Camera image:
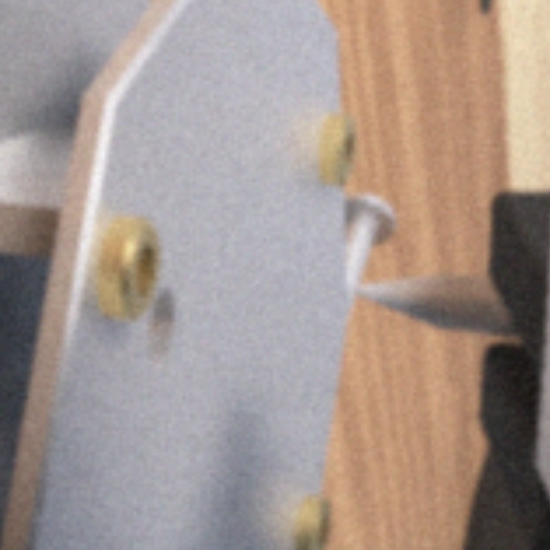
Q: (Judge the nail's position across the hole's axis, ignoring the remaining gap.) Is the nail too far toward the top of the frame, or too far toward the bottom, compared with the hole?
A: Too far toward the top

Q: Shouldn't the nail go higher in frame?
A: No

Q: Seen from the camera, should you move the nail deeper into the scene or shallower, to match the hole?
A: Shallower

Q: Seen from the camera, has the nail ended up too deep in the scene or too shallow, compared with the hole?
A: Too deep

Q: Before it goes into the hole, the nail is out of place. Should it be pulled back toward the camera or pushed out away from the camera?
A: Pulled back
